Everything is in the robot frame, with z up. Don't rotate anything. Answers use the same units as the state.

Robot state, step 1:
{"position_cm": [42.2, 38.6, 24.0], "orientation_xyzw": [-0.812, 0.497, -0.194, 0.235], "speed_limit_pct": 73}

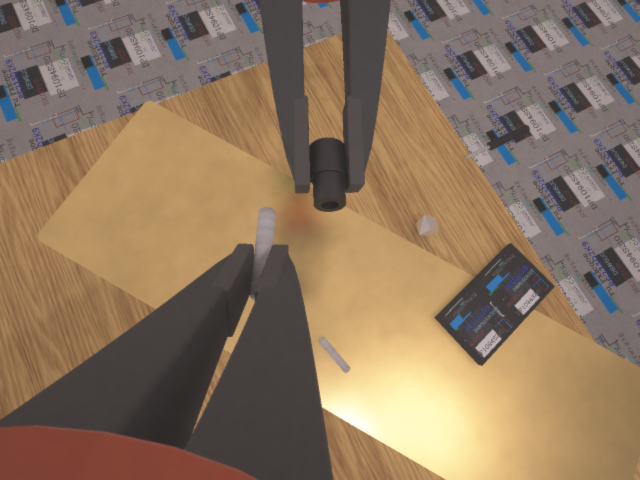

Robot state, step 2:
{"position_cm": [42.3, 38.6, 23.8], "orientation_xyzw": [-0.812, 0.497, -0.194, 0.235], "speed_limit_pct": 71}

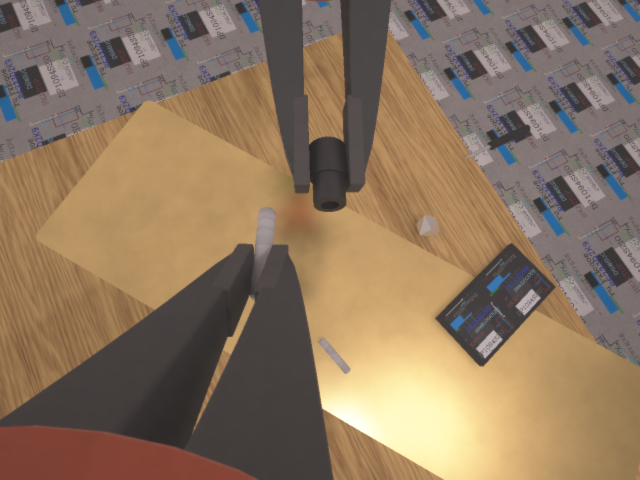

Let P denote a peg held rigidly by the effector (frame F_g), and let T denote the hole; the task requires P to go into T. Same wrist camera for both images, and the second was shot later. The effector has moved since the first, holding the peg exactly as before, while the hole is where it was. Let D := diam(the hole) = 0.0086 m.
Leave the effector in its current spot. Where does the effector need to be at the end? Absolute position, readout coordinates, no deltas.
[42.3, 38.6, 23.8]
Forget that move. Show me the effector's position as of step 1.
[42.2, 38.6, 24.0]
